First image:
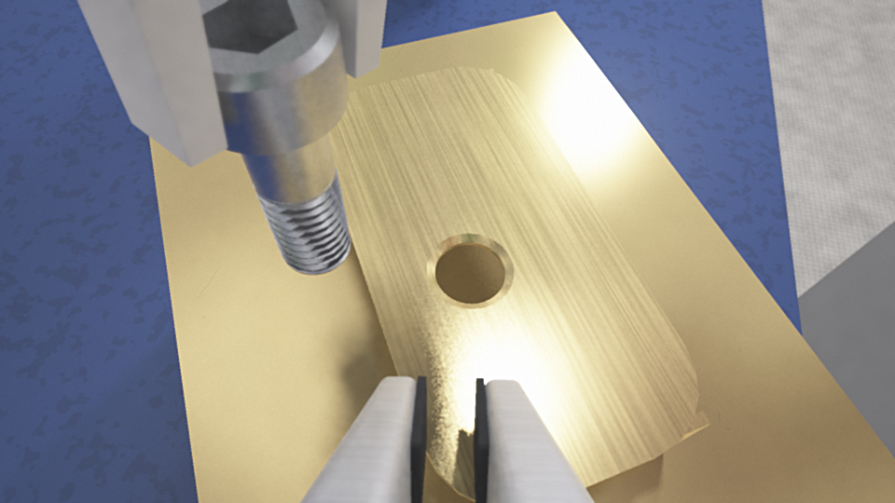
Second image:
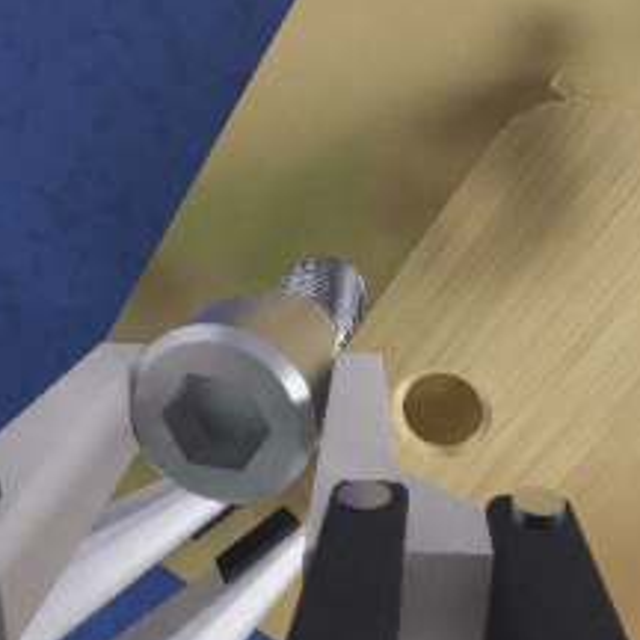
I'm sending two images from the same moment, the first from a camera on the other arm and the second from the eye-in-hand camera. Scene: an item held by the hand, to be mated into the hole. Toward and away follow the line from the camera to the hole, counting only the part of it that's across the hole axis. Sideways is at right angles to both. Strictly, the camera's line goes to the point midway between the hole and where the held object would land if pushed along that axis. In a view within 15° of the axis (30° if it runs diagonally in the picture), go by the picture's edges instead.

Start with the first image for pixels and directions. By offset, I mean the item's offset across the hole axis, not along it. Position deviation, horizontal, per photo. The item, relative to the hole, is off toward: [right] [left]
Left

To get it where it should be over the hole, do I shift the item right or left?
right
